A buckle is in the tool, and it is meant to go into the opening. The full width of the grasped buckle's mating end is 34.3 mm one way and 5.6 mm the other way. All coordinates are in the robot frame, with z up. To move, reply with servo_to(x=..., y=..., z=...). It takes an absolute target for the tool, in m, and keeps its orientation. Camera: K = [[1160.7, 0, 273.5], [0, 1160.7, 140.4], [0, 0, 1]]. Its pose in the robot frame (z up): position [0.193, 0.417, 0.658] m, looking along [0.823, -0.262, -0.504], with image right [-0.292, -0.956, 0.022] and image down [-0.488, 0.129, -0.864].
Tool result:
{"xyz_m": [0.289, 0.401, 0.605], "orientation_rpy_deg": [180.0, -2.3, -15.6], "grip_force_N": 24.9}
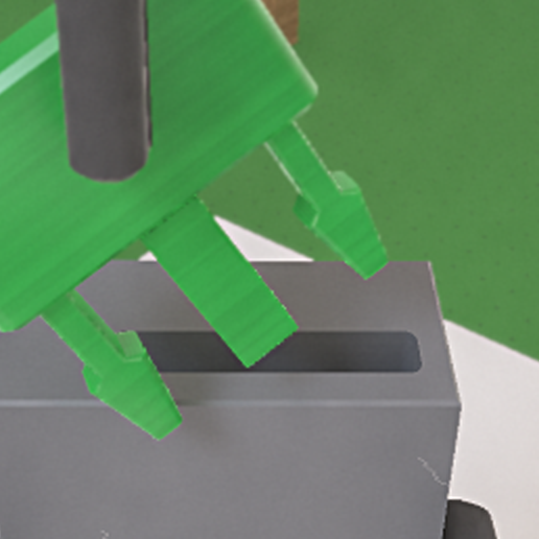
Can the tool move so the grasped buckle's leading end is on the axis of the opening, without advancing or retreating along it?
servo_to(x=0.295, y=0.399, z=0.605)
